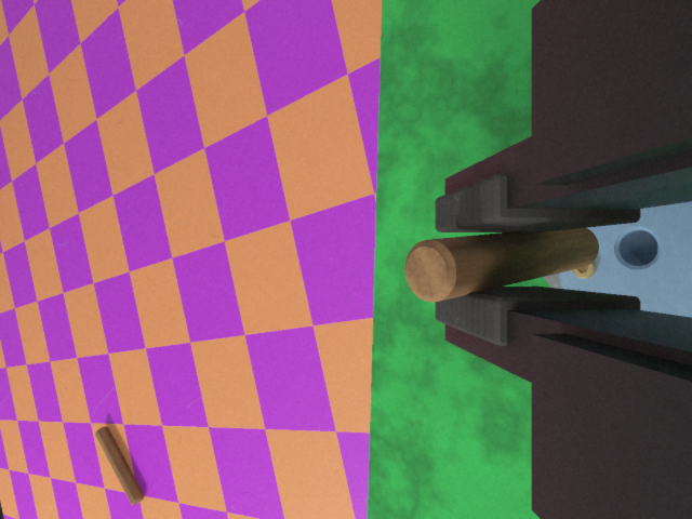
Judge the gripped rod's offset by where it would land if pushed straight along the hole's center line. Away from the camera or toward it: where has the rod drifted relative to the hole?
Away from it
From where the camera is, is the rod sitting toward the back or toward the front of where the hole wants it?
back
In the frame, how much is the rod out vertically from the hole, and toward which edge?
1.1 mm, toward the top edge
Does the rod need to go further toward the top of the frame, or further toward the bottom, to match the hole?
Further toward the bottom
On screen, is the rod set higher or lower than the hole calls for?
higher
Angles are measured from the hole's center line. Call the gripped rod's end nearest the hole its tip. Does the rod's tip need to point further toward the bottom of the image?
Yes
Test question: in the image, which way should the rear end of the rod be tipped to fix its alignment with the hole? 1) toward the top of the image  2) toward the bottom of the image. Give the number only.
1
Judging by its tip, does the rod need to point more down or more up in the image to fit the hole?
down
